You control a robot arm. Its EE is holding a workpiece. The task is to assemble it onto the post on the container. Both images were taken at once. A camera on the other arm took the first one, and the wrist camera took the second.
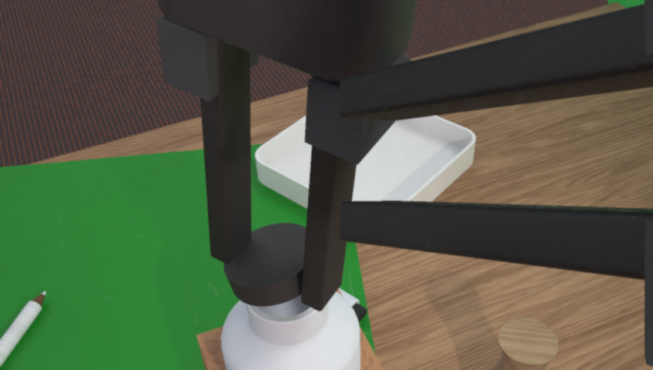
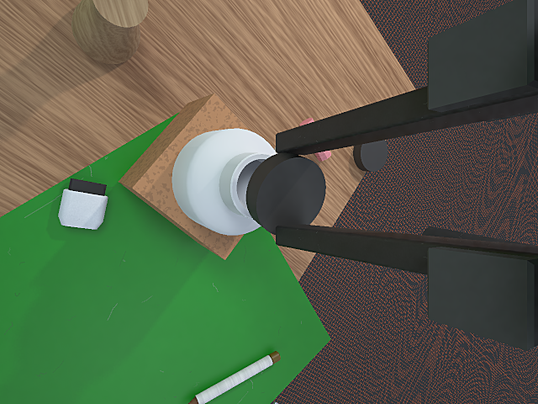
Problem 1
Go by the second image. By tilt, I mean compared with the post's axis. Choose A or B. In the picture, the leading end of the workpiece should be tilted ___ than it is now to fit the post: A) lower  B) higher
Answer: A

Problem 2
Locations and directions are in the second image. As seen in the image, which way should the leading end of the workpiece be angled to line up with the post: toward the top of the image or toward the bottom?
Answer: bottom

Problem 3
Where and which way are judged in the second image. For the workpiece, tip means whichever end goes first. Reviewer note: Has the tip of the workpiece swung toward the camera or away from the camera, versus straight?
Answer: The tip has swung 3° toward the camera.

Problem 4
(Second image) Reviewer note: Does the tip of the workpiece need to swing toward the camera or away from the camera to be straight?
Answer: The tip needs to swing 3° away from the camera.

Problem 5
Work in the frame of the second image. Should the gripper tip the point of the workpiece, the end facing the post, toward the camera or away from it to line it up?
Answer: Away from it

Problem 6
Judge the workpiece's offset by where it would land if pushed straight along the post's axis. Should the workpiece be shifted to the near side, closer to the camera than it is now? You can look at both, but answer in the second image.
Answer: Yes

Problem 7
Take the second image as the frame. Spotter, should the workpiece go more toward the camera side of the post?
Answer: Yes
